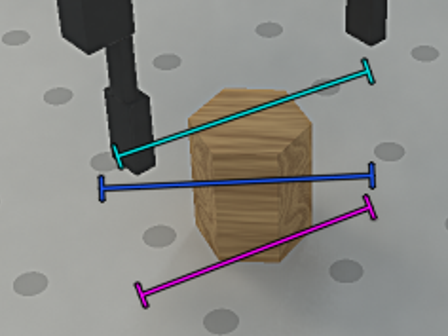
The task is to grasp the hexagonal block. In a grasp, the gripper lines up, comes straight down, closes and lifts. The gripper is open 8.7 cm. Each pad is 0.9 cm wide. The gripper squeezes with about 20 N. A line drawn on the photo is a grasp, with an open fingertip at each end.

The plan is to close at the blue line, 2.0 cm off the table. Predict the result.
It's held firmly, and lifts cleanly.
